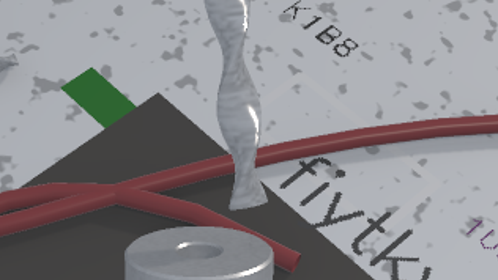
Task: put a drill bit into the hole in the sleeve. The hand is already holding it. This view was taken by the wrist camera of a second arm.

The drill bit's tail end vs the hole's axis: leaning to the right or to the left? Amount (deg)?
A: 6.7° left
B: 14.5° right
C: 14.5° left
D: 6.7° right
A
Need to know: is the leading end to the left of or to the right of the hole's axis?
right
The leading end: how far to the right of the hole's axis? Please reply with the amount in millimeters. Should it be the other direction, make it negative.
6.8
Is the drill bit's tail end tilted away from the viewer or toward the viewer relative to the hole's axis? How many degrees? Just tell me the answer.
3.7° away
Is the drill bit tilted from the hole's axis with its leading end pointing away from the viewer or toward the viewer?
toward
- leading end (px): (248, 204)
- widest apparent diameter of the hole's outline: 44 px
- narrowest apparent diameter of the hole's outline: 16 px
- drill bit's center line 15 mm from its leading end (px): (237, 96)
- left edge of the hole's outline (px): (176, 249)
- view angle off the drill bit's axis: 75.4°
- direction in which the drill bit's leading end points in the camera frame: [0.12, 0.95, 0.30]
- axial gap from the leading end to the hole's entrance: 6.3 mm
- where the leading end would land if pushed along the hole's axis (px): (247, 247)
